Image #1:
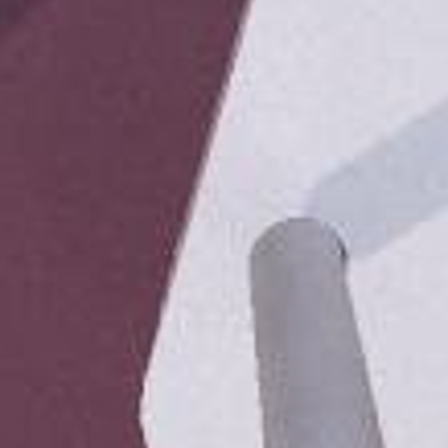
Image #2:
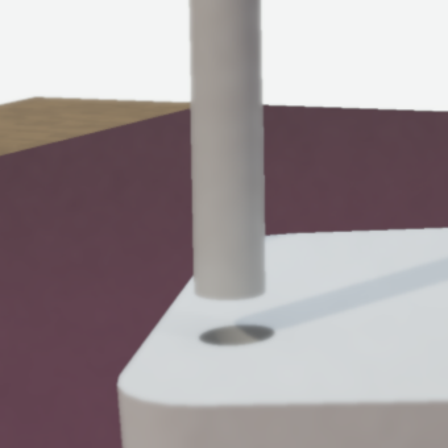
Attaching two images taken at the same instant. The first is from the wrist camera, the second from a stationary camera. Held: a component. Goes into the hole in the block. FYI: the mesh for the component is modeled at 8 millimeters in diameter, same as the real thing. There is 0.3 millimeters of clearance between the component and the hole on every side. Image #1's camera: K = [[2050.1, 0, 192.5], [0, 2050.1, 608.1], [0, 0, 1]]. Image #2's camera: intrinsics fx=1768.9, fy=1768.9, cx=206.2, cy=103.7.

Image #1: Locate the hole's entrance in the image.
[299, 265]
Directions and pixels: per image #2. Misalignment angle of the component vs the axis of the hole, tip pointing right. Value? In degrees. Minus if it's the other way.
-3.3
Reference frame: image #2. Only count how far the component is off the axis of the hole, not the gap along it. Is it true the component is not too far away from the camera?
No
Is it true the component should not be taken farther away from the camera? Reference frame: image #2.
Yes
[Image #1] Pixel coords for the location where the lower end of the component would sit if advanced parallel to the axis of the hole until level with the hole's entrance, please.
[296, 249]
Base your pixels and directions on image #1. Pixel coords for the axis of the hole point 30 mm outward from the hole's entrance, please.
[294, 382]
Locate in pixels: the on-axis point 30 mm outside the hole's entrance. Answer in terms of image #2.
[217, 70]
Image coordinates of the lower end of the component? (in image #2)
[229, 291]
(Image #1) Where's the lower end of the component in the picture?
[295, 265]
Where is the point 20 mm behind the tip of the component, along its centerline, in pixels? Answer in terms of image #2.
[226, 116]
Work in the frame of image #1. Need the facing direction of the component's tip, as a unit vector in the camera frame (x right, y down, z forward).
[0.00, -0.44, 0.90]
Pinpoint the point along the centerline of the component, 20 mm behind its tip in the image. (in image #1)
[306, 341]
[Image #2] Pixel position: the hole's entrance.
[236, 335]
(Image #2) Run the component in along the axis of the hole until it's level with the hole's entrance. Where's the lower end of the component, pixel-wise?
[232, 332]
